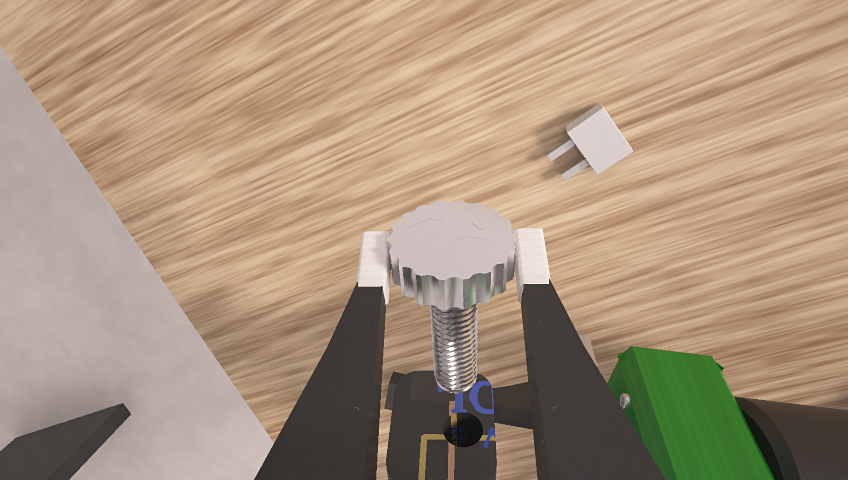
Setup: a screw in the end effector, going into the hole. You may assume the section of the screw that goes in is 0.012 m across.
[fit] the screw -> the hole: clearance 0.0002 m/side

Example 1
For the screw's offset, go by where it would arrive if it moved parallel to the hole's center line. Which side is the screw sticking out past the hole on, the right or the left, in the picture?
left
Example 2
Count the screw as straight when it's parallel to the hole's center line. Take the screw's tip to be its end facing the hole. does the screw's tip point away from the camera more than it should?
yes
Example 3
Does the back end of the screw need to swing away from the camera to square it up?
Yes
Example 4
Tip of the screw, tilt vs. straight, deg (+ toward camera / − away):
-2°
